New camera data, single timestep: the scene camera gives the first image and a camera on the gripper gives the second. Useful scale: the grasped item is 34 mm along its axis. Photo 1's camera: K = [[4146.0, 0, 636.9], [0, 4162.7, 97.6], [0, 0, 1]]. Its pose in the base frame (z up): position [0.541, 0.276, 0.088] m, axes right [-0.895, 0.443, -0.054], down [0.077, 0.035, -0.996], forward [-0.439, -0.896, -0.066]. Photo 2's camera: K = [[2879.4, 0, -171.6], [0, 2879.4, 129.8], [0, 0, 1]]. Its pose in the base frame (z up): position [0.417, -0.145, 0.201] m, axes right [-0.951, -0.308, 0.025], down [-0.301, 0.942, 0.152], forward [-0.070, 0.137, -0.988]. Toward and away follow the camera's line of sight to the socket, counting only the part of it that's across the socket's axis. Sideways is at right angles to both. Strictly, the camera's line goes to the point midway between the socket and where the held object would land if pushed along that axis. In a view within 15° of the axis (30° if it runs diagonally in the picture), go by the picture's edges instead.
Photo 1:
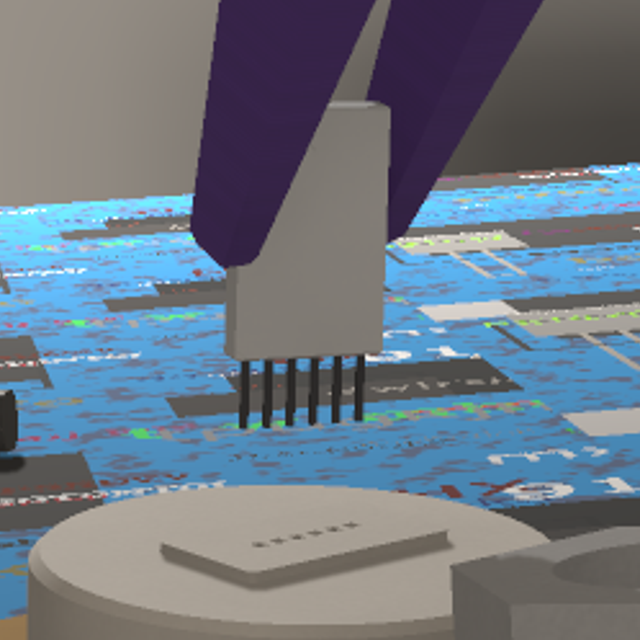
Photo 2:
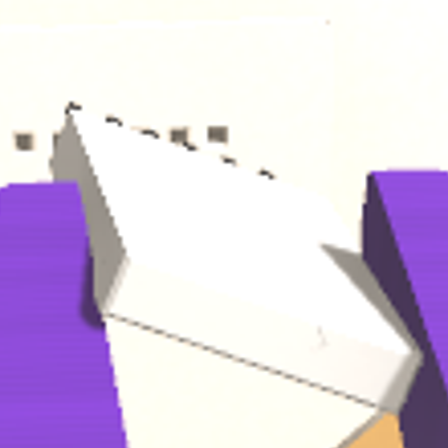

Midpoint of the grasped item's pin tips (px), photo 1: (301, 425)
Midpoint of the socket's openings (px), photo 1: (305, 535)
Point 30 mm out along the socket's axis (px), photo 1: (314, 251)
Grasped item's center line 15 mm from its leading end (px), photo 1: (305, 283)
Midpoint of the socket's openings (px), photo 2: (119, 140)
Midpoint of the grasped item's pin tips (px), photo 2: (168, 142)
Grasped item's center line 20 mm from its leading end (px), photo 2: (221, 248)
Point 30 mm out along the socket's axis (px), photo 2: (188, 295)
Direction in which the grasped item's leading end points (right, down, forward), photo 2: [-0.03, -0.28, 0.96]
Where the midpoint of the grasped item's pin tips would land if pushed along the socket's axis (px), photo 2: (144, 94)
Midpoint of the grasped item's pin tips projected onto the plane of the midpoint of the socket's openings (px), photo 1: (298, 526)
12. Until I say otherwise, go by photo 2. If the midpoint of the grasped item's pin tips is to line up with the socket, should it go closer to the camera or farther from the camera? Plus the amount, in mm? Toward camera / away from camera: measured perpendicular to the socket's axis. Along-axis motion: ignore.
2.1 mm farther
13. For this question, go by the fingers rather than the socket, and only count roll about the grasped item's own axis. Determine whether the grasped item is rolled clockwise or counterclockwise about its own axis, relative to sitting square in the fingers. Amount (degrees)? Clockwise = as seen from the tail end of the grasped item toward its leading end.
22° clockwise
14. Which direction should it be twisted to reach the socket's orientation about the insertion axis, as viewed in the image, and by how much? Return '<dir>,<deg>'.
counterclockwise,22
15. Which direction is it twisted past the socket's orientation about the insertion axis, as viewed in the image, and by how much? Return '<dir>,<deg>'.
clockwise,22
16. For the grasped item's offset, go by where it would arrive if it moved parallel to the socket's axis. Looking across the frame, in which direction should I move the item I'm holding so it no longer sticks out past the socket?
To the left.
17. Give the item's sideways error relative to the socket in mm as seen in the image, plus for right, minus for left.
+2.7 mm
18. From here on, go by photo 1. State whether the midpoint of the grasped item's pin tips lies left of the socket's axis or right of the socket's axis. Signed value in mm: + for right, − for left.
-0.8
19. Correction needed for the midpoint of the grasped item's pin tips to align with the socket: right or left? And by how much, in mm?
0.8 mm right
